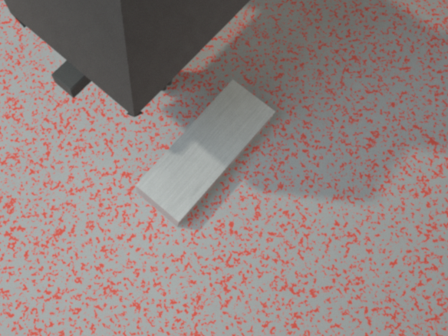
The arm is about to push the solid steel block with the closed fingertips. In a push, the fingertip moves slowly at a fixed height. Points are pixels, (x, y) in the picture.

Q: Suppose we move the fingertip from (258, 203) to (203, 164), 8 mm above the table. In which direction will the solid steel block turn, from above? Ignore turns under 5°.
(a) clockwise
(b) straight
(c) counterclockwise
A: a
